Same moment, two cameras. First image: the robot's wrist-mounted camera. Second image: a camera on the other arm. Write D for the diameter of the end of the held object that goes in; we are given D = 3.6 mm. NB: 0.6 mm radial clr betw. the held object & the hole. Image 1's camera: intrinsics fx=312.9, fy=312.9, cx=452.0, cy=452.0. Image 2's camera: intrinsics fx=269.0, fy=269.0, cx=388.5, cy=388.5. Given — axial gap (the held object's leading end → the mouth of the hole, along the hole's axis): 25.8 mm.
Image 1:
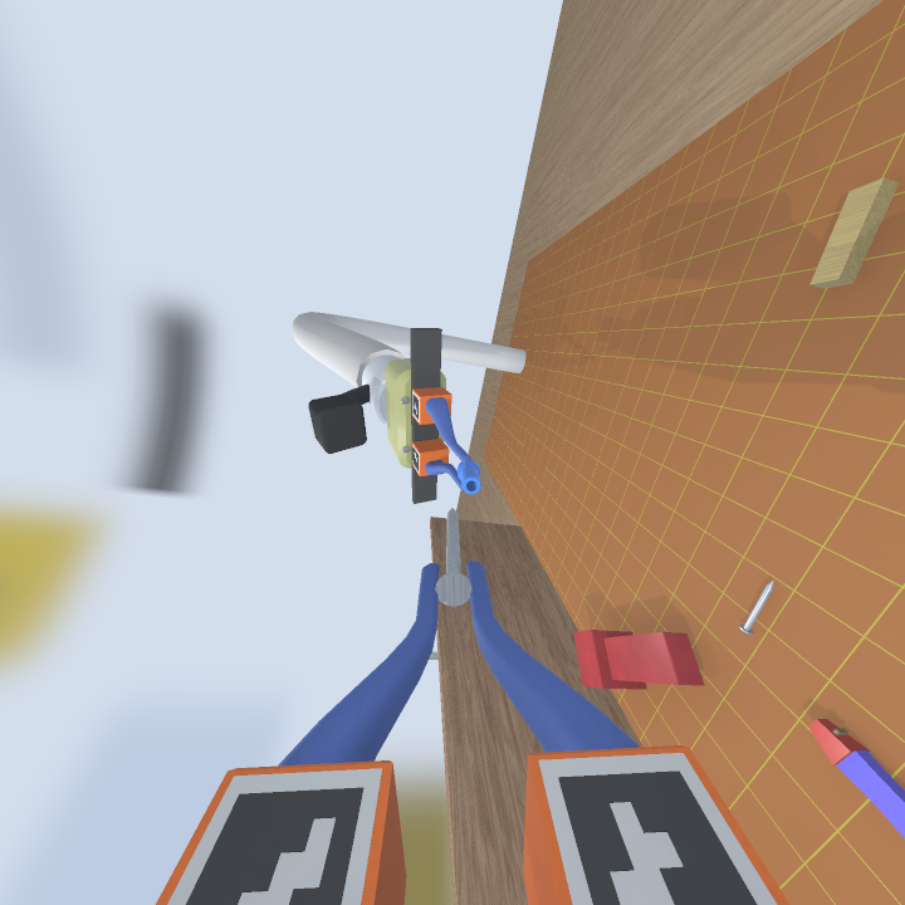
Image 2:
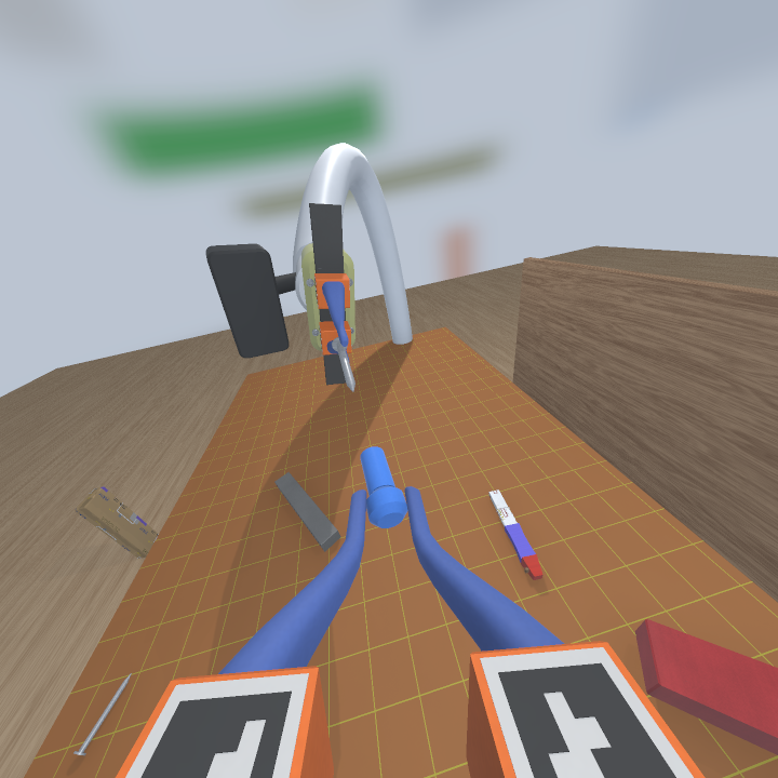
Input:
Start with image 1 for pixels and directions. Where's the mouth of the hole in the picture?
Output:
(471, 486)
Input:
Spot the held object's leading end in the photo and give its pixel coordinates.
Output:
(452, 508)
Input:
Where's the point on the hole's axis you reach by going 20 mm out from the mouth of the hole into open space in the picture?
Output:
(476, 505)
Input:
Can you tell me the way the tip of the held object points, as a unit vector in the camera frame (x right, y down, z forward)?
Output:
[-0.01, -0.26, 0.97]
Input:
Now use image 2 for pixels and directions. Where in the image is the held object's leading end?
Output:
(353, 391)
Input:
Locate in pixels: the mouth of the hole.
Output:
(371, 454)
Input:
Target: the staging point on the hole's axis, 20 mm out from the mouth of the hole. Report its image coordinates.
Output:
(361, 417)
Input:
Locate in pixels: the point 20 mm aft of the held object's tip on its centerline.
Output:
(345, 365)
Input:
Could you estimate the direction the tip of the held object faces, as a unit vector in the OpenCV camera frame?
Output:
[0.27, 0.57, -0.78]
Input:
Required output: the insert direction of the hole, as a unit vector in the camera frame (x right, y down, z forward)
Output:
[0.26, 0.56, -0.79]
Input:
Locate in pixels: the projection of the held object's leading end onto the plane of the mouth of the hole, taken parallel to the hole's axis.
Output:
(365, 436)
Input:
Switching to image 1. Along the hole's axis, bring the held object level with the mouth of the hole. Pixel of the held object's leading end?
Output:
(451, 482)
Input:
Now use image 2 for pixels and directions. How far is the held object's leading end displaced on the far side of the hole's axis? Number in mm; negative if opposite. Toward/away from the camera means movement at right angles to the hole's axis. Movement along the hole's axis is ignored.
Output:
-9
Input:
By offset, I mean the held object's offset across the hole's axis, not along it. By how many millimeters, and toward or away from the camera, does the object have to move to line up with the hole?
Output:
9 mm away from the camera.
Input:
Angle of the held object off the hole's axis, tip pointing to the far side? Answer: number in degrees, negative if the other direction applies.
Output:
1
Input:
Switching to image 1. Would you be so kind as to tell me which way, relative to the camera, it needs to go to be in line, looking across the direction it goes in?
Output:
Away from the camera
